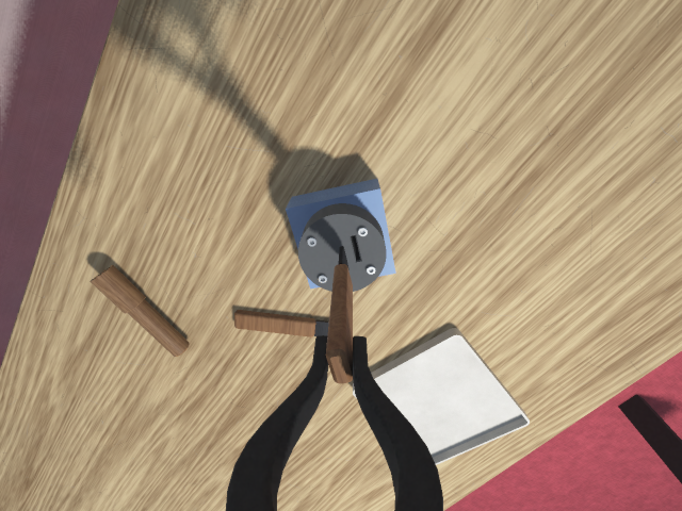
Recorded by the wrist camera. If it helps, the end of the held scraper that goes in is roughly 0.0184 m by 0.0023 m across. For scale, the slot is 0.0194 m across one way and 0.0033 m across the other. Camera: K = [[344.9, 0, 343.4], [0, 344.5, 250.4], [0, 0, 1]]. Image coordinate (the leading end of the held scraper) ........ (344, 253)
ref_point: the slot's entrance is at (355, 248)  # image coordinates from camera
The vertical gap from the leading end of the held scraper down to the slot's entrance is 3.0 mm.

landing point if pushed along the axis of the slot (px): (344, 251)
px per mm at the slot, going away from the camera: 1.3
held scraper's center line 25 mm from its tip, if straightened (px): (343, 270)
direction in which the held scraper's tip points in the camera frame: [0.02, -0.44, 0.90]
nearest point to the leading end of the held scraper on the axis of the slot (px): (355, 250)
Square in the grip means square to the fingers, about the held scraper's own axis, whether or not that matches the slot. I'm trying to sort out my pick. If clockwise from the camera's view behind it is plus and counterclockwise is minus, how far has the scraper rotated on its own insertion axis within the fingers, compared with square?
-13°
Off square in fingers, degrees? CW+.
-13°
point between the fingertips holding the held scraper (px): (341, 341)
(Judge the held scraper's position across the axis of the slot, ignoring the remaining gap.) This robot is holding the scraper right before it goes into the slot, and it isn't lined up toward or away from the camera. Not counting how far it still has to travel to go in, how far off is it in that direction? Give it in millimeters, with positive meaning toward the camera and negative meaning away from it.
-2.2 mm
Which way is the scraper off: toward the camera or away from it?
Away from the camera, 2.2 mm.
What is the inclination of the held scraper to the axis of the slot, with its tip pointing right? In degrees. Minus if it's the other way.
0
